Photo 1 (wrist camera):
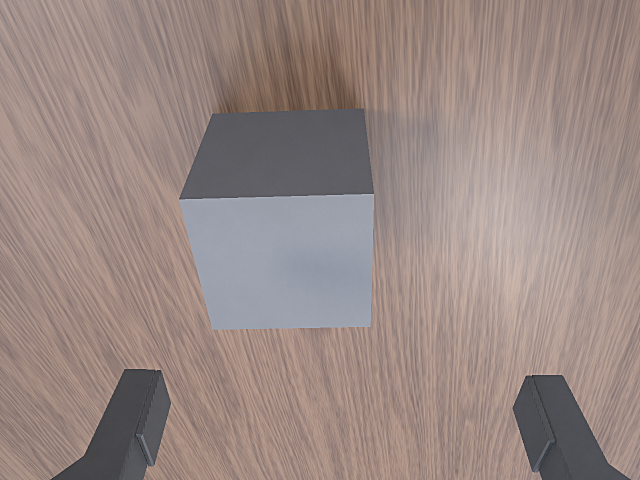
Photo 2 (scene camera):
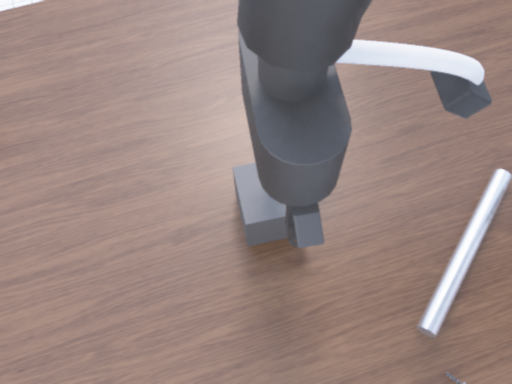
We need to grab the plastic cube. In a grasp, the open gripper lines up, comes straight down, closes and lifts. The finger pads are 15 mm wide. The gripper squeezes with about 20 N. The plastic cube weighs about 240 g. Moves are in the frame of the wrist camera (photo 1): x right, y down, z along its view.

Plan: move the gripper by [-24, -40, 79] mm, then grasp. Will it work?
Yes.

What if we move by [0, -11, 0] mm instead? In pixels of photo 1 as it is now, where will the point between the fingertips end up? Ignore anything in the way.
[342, 349]

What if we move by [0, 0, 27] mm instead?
[338, 365]

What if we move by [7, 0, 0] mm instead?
[366, 389]

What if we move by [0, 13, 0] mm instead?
[342, 436]

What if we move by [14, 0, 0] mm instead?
[392, 387]

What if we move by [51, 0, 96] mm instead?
[446, 330]

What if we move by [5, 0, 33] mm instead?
[351, 360]

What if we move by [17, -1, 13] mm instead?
[398, 374]
